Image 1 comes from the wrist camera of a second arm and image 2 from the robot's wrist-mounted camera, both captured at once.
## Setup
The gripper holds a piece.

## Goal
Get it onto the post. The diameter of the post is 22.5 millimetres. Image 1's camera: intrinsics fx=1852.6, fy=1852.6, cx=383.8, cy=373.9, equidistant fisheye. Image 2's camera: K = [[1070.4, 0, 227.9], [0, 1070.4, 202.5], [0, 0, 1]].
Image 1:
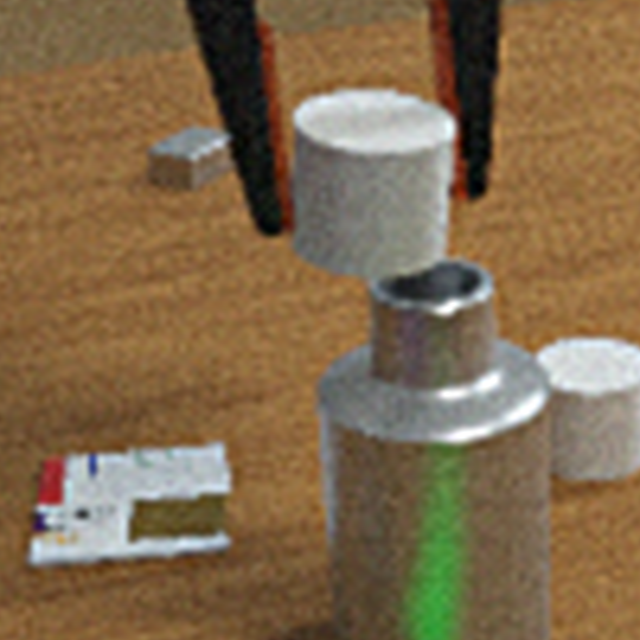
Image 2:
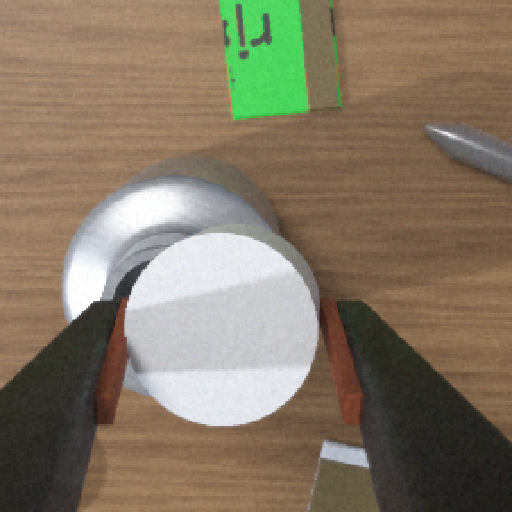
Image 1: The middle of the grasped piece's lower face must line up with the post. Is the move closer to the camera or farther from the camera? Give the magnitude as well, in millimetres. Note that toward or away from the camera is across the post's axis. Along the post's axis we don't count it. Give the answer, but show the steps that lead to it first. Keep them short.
Image 1: leading end at (367, 244), post at (430, 281)
Image 2: leading end at (236, 307), post at (165, 311)
Let g be the gap along the axis, d the offset away from image 1's camera, and s the offset to the right in image 1
s ≈ -10.6 mm
In image 1 it looks 6.8 mm out along the axis: 0.91 g + 0.41 d + 0.01 s = 6.8
In image 2 it looks -4.5 mm out along the axis: 0.22 g + 0.97 d + 0.07 s = -4.5
Solving: g = 10.4 mm, d = -6.2 mm
So: Farther, 6.2 mm

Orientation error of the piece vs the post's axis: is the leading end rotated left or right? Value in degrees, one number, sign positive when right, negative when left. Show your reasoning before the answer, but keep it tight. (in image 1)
Leading end at (367, 244)
20 mm back along its center line: (373, 136)
If it were straight, that would be at (361, 134)
The difference has a component of 11.8 px right
At about 6.0 px/mm, that's 11.8 / 6.0 = 2.0 mm
Its back end leans asin(2.0 / 20) = 6° that way, so its leading end points left
So: -6

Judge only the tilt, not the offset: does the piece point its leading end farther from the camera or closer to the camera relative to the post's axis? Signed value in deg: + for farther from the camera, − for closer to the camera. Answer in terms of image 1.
+3

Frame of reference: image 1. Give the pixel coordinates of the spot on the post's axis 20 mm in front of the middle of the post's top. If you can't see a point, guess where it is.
(425, 175)

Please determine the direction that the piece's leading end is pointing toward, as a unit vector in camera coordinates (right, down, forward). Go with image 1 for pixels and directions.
[-0.05, 0.87, 0.49]

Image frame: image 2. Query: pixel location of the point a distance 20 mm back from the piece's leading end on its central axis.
(222, 326)

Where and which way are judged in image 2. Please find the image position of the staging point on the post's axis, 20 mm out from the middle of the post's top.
(155, 339)

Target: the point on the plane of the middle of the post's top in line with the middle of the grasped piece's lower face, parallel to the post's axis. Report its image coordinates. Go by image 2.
(237, 294)

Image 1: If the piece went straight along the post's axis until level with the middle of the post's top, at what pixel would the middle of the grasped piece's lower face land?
(370, 299)
